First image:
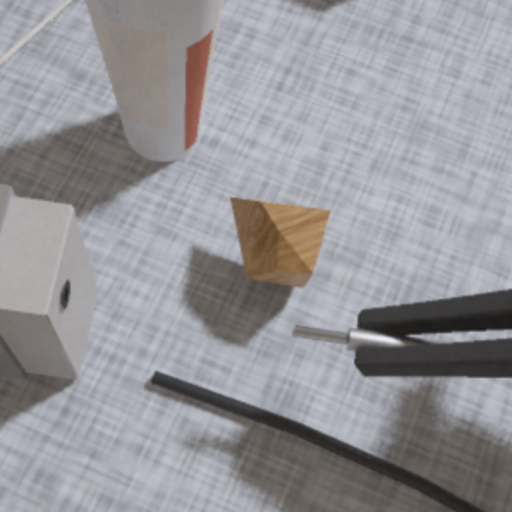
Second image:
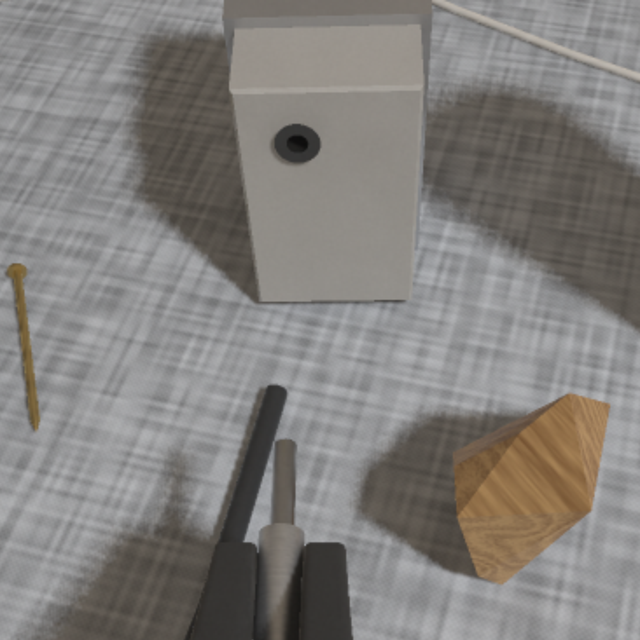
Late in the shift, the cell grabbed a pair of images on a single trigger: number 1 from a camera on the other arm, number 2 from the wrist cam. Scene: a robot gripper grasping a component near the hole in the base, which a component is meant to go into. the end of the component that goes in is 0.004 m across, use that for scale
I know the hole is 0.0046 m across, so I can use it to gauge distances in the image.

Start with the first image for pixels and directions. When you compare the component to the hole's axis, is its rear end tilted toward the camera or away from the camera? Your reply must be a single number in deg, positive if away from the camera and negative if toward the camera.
0.0

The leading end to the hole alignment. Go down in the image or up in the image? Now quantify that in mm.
up, 1 mm

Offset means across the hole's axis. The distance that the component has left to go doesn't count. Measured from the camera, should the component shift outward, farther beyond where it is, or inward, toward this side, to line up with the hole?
Inward

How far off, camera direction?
2 mm too far from the camera.
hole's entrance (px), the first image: (66, 294)
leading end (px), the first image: (292, 330)
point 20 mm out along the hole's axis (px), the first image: (127, 303)
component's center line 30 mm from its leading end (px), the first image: (384, 344)
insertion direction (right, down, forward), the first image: [-0.99, -0.15, 0.02]
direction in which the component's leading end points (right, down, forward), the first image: [-0.99, -0.15, 0.02]
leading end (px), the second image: (285, 442)
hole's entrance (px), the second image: (297, 143)
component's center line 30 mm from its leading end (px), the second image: (278, 602)
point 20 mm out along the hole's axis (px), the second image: (294, 211)
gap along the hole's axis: 74 mm
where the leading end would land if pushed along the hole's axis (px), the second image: (297, 150)
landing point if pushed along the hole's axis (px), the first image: (67, 296)
